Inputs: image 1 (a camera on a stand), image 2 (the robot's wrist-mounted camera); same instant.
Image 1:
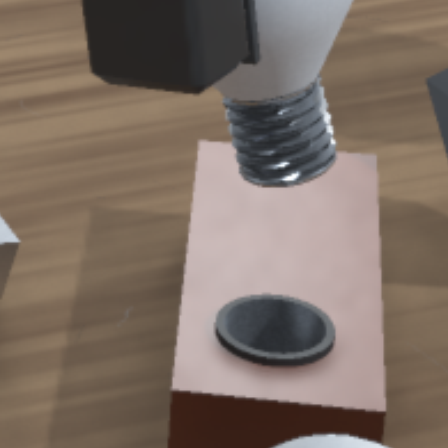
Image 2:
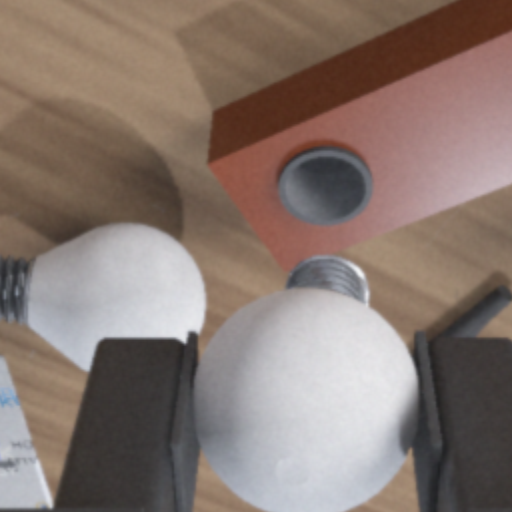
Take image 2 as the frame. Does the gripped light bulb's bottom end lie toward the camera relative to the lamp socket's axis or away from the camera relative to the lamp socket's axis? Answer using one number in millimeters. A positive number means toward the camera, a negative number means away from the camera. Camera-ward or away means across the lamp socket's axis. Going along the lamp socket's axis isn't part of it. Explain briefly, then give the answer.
Image 2: leading end at (327, 290), lamp socket at (325, 189)
Image 1: leading end at (288, 165), lamp socket at (275, 325)
Let g be the gap along the axis, d the offset away from image 2's camera, and s the offset to the right in image 2
s ≈ 0.0 mm
In image 2 it looks 16.3 mm out along the axis: 0.62 g + 0.79 d = 16.3
In image 1 it looks 22.5 mm out along the axis: 0.84 g - 0.23 d + 0.49 s = 22.5
Solving: g = 26.7 mm, d = -0.3 mm
So: 0.3
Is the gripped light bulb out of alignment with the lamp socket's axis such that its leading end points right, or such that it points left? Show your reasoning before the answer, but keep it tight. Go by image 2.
Leading end at (327, 290)
30 mm back along its center line: (307, 392)
If it were straight, that would be at (330, 432)
The difference has a component of 21.7 px left
At about 7.02 px/mm, that's 21.7 / 7.02 = 3.1 mm
Its back end leans asin(3.1 / 30) = 6° that way, so its leading end points right
So: right
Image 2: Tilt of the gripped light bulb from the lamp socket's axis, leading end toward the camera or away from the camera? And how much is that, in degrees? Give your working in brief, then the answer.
If it were straight, the gripped light bulb would be seen about 43° from end-on
It's seen about 29° from end-on
Its back end leans 43 - 29 = 14° toward the camera, so its leading end points away from the camera
So: away, 14°
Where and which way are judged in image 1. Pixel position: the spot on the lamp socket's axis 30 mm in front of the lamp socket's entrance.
(291, 145)
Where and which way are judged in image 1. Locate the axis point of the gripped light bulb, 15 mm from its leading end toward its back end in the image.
(267, 70)
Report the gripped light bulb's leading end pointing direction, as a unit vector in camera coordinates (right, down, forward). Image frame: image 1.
[0.28, 0.89, 0.36]
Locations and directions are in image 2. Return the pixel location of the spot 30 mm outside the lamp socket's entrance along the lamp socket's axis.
(328, 304)
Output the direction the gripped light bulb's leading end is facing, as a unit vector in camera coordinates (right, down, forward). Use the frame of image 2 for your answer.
[0.11, -0.49, 0.86]
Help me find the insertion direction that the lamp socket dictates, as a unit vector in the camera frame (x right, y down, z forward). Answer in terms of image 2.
[0.00, -0.69, 0.72]
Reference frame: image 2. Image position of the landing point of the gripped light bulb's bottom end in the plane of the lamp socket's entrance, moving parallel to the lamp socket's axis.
(325, 188)
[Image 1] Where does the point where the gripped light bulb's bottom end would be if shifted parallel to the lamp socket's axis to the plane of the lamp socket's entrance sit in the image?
(274, 325)
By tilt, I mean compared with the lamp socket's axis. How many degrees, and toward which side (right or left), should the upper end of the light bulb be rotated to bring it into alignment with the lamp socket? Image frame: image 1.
15° to the right
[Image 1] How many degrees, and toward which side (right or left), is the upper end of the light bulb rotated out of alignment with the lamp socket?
15° to the left
